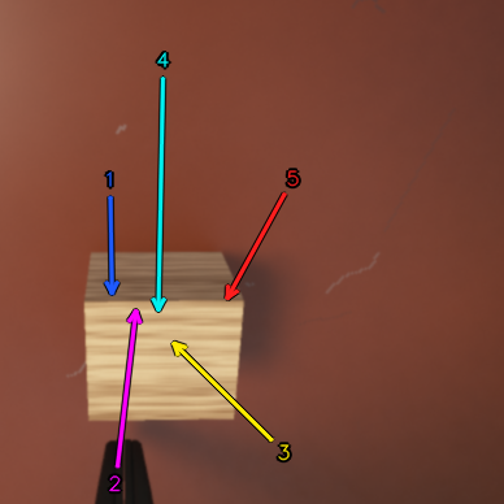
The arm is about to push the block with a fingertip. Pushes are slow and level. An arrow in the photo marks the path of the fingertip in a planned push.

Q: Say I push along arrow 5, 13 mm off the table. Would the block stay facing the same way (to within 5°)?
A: No
